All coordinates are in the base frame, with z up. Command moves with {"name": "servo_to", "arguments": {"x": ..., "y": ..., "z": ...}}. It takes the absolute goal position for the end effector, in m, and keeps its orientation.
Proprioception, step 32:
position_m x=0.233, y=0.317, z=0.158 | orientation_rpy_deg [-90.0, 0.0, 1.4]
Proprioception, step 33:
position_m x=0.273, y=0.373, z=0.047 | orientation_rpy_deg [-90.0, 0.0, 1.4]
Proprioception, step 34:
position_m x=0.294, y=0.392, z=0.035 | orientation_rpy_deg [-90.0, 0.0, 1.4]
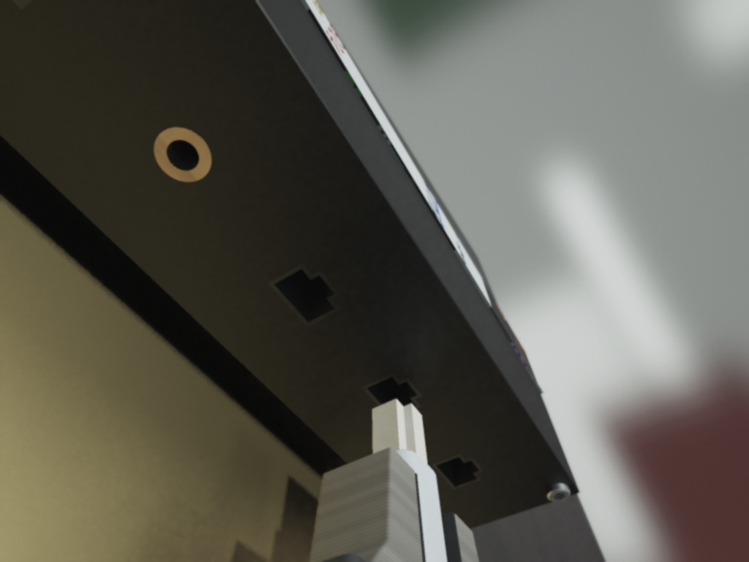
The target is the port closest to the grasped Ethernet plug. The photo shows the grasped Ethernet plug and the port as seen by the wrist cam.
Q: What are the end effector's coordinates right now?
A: x=0.294, y=0.392, z=0.035
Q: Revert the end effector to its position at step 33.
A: {"name": "servo_to", "arguments": {"x": 0.273, "y": 0.373, "z": 0.047}}
